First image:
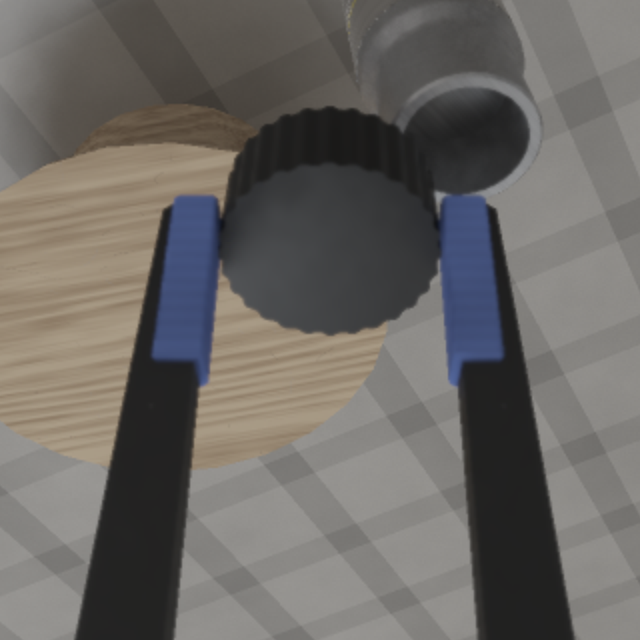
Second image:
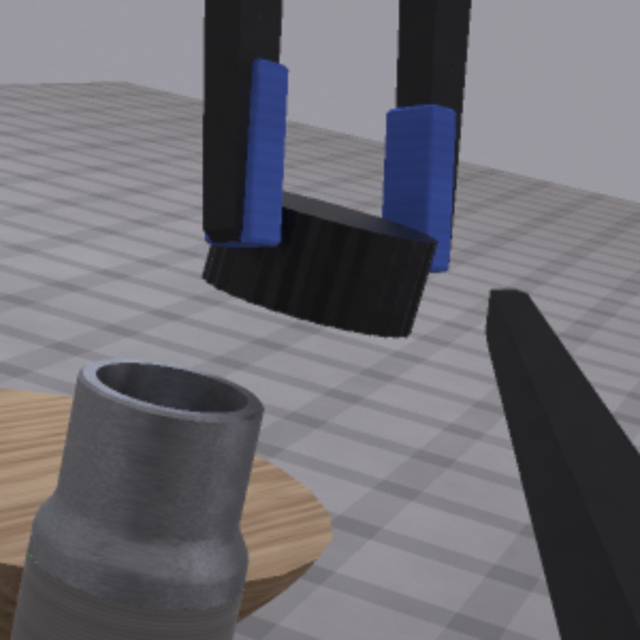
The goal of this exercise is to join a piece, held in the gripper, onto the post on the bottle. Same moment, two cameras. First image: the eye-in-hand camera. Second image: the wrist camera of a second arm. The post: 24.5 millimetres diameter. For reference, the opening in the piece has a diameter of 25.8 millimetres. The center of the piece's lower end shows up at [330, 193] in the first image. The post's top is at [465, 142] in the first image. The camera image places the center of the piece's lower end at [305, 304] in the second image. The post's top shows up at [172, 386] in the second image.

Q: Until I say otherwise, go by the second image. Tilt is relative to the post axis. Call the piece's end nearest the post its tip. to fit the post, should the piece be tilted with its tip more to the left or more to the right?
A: right
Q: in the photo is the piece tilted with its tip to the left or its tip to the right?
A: left
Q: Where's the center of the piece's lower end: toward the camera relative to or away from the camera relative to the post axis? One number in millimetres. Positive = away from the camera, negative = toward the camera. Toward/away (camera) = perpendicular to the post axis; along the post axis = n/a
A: 15.6
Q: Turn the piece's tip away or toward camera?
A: away
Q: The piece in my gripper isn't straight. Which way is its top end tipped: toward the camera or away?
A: Away from the camera.
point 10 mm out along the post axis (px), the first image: [479, 181]
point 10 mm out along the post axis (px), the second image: [187, 312]
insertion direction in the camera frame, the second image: [-0.19, 0.96, 0.23]
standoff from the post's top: 11.0 mm
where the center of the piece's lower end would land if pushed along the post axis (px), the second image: [288, 381]
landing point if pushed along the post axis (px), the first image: [325, 149]
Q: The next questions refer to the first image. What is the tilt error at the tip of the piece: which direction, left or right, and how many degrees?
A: Right, 5°
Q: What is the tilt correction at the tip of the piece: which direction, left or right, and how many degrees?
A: Left, 5°
